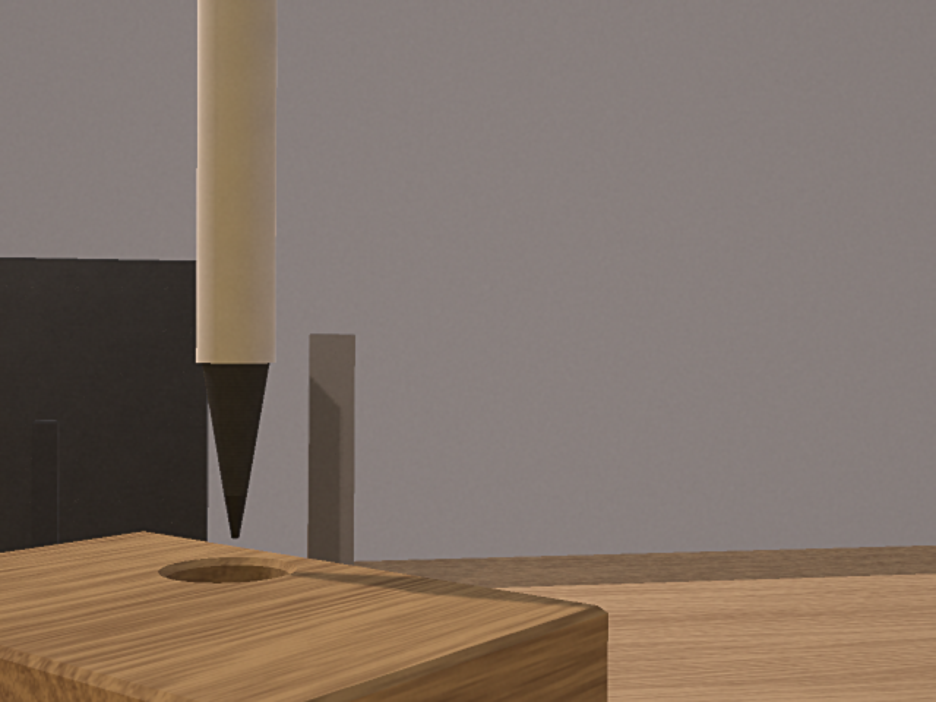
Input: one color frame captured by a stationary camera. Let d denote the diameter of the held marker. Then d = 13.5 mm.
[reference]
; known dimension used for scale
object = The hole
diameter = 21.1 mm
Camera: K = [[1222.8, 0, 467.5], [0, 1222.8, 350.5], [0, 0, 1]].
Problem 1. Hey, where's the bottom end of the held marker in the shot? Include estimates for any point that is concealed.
(235, 538)

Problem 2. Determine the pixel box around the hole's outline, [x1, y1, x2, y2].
[165, 558, 289, 581]

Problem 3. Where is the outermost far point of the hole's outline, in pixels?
(228, 558)

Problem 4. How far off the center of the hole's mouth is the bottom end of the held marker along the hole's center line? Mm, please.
5 mm

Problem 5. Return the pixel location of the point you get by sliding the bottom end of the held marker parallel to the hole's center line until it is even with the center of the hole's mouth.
(235, 568)

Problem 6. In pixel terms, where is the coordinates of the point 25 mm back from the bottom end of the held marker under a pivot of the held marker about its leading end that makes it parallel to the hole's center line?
(235, 394)
